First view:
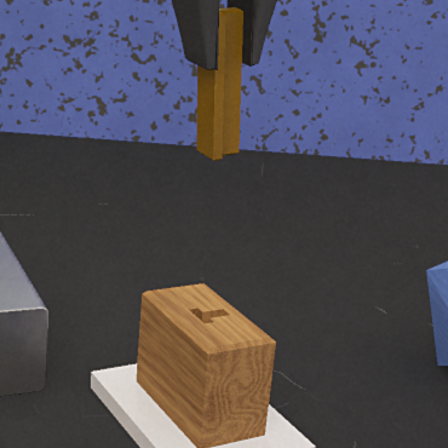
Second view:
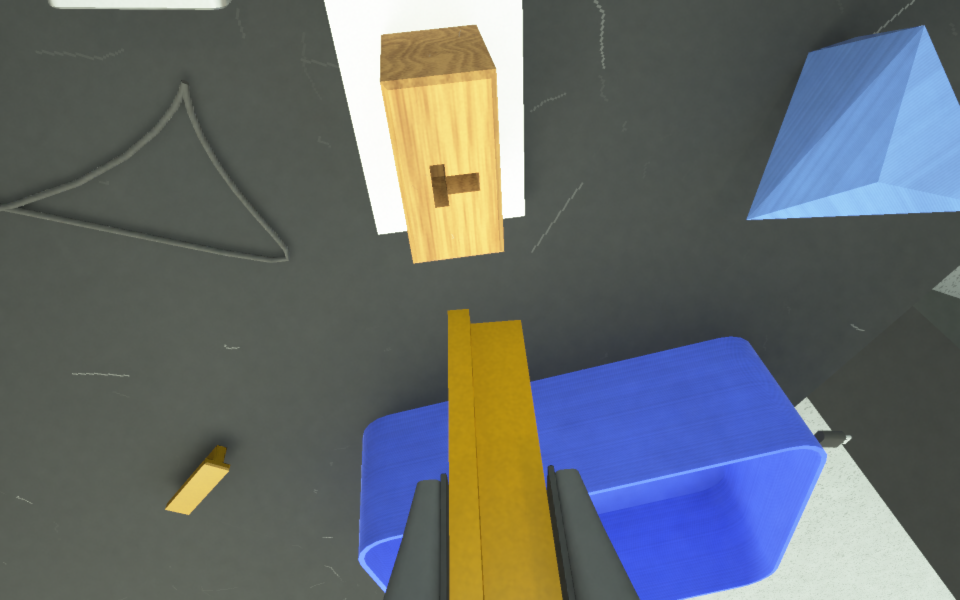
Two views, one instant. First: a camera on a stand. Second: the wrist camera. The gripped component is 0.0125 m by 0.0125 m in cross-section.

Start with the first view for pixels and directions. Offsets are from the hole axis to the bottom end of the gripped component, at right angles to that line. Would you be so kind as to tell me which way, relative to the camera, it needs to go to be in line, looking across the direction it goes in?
Toward the camera
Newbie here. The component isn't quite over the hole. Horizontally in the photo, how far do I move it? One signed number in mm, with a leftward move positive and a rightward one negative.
-2.3 mm
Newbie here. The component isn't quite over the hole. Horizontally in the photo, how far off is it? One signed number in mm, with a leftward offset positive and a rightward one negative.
+2.3 mm
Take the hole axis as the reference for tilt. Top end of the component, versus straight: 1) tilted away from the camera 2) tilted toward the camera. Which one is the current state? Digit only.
2
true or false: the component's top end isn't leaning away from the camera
true
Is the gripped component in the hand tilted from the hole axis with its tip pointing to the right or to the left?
Right
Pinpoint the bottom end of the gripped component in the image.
(220, 154)
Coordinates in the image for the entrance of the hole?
(211, 314)
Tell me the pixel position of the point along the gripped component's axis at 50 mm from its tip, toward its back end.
(223, 13)
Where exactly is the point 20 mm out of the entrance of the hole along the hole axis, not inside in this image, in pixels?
(216, 264)
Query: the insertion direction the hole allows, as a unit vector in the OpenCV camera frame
[-0.10, 0.94, 0.32]
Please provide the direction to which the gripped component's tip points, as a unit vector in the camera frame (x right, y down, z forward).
[-0.03, 0.93, 0.37]
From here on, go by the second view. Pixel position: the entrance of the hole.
(456, 184)
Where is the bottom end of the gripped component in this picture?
(485, 329)
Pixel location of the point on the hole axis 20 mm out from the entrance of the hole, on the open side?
(464, 225)
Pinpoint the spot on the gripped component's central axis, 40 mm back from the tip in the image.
(503, 556)
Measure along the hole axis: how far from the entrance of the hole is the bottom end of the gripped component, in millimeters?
60.5 mm
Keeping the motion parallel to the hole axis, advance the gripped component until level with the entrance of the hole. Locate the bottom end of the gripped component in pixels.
(454, 169)
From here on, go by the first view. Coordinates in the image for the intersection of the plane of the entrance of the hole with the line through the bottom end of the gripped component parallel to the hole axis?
(205, 309)
